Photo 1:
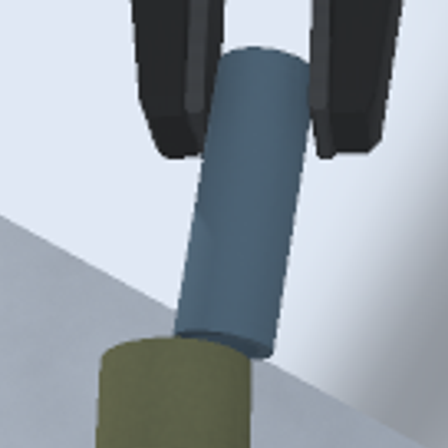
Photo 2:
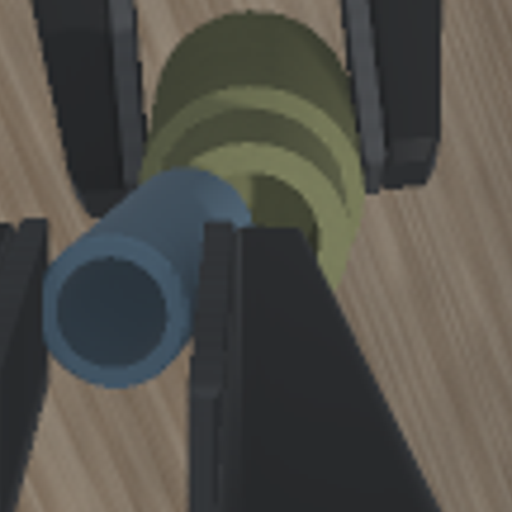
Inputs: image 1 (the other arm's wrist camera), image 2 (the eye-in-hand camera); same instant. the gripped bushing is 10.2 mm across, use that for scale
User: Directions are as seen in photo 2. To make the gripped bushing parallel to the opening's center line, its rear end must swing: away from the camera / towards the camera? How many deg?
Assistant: away, 5 degrees
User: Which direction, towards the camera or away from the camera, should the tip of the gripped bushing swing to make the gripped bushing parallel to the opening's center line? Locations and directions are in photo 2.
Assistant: towards
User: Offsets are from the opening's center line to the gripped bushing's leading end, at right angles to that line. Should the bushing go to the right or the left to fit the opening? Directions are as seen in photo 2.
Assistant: It should go to the right.
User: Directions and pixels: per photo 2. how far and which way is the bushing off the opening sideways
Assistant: 4.8 mm left
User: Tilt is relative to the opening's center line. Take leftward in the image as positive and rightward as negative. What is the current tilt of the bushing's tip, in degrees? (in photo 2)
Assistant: -8°
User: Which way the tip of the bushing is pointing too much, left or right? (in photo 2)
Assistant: It points too much to the right.
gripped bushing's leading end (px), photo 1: [222, 345]
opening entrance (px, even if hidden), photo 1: [176, 365]
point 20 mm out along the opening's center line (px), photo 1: [184, 181]
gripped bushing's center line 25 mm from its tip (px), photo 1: [262, 107]
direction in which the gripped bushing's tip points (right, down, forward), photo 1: [-0.16, 0.97, -0.17]
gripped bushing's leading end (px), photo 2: [187, 234]
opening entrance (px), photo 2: [249, 239]
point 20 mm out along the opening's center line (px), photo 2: [247, 321]
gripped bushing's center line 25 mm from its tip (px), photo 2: [124, 299]
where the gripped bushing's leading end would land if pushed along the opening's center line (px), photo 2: [187, 228]
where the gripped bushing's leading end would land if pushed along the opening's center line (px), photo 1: [222, 361]
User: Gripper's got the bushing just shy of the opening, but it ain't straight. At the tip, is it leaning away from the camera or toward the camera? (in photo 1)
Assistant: Away
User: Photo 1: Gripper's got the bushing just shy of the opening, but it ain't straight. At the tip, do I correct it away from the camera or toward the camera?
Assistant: Toward
